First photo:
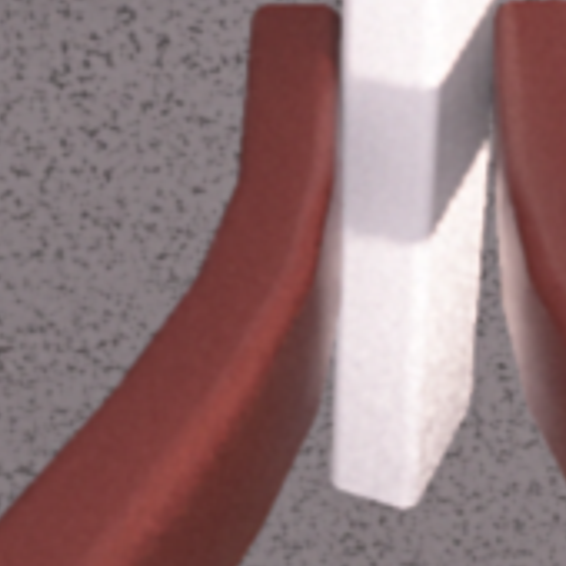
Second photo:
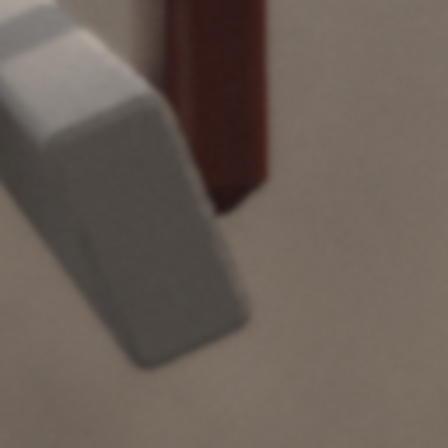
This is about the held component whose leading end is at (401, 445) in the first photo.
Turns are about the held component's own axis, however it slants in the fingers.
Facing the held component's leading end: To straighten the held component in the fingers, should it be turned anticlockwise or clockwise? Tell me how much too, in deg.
Clockwise, 21°
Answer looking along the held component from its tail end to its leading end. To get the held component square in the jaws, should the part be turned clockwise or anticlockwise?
Anticlockwise
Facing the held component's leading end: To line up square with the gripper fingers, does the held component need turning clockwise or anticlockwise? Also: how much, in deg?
Clockwise, 21°
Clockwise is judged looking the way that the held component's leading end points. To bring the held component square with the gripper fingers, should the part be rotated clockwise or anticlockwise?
Anticlockwise
